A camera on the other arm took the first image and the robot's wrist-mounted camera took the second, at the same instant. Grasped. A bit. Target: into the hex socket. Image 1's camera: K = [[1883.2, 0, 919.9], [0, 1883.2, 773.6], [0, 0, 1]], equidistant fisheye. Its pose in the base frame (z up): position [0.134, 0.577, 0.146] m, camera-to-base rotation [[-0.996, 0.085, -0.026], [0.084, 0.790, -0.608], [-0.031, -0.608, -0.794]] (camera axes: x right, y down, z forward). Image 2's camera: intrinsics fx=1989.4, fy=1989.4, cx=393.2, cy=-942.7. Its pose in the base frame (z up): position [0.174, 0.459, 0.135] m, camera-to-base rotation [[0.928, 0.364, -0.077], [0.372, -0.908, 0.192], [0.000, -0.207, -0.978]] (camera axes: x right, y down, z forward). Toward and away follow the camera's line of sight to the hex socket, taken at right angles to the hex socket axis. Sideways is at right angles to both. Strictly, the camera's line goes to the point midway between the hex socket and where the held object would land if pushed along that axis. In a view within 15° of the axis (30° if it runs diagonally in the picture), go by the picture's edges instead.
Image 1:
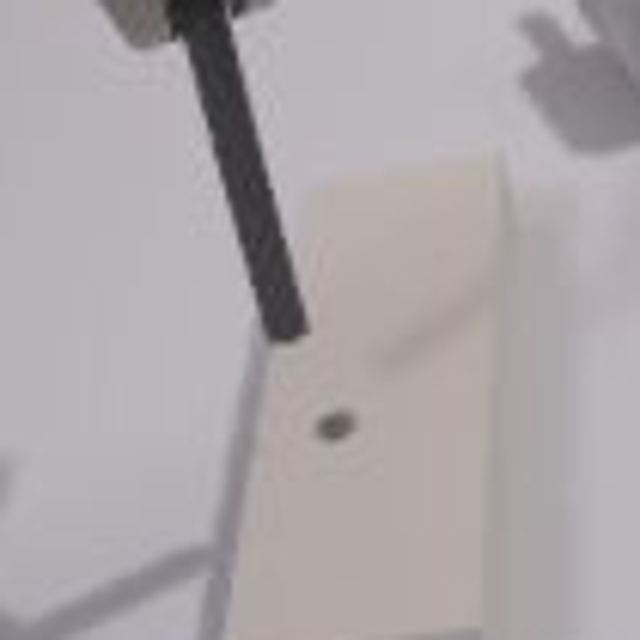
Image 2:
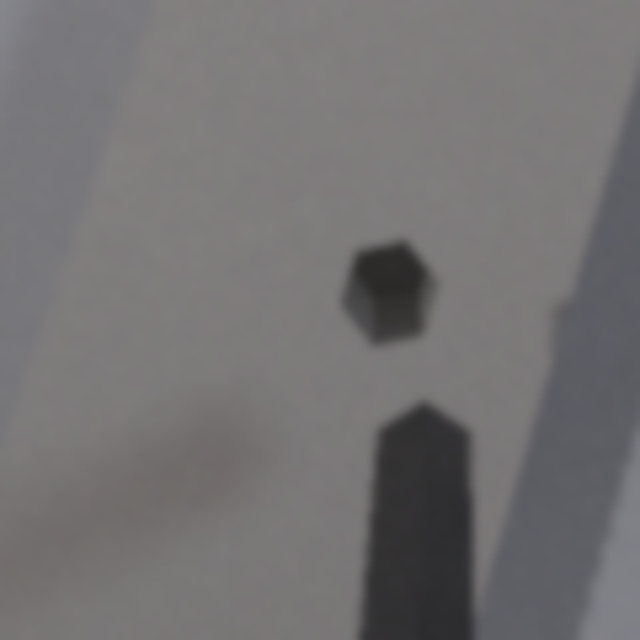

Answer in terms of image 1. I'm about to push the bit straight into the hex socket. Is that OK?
Not yet. Roll the bit 19.1° clockwise, as seen from its tail end. Move the bit 1.9 mm to the right and 2.8 mm nearer to the camera. Then push it straight in.
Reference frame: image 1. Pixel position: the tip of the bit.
[287, 332]
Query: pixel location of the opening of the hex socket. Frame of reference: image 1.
[336, 425]
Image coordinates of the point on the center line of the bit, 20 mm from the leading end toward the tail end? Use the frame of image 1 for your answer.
[246, 183]
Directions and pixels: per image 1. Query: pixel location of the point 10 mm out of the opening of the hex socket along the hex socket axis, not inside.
[313, 358]
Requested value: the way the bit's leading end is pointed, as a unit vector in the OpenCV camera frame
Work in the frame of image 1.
[0.00, 0.61, 0.79]
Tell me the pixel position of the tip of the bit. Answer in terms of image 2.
[424, 458]
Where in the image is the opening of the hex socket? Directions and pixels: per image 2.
[389, 293]
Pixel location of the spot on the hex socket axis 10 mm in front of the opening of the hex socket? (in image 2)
[389, 371]
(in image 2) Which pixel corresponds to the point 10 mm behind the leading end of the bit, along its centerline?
[420, 563]
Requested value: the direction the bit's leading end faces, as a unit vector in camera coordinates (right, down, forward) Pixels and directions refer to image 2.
[0.03, 0.22, 0.97]
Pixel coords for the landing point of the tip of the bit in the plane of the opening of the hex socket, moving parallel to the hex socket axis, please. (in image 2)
[421, 350]
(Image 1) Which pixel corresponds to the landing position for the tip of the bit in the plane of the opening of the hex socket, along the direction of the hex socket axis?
[315, 416]
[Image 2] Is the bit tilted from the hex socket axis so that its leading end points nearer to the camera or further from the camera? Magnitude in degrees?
0.8° further
